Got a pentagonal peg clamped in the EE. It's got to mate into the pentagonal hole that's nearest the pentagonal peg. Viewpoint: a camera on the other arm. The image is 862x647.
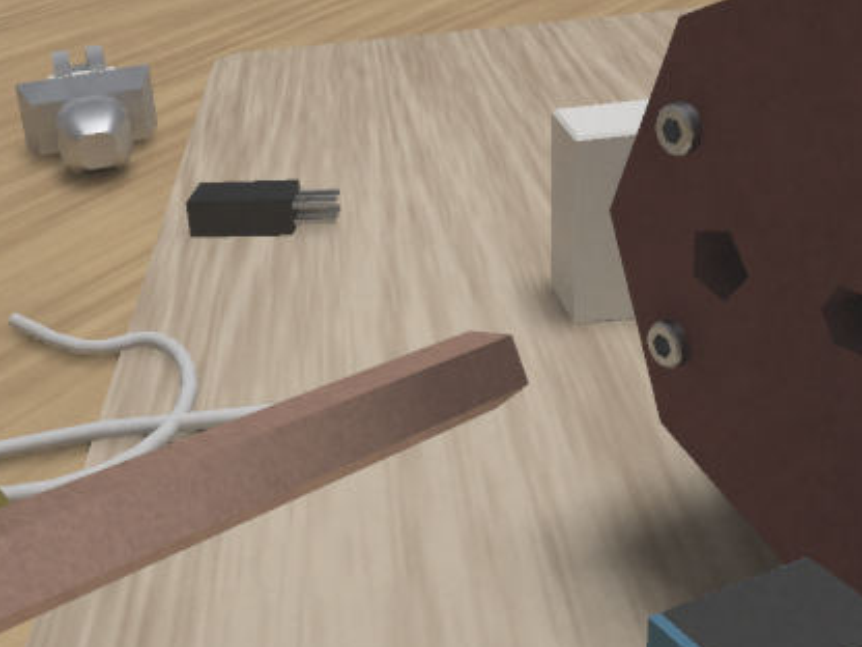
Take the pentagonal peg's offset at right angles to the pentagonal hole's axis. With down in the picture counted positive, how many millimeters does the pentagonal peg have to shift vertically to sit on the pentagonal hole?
-3 mm
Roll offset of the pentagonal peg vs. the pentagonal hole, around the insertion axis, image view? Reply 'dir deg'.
cw 6
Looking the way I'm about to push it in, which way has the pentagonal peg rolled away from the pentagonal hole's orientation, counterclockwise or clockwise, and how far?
Clockwise, 6°.
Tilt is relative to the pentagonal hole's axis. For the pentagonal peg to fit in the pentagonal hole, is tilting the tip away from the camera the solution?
No
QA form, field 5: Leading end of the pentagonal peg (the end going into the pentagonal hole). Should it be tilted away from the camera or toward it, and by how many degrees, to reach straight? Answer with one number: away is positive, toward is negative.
-21°
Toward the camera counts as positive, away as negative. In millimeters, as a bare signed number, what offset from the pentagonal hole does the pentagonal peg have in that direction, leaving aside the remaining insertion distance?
3
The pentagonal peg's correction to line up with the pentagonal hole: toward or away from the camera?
Away
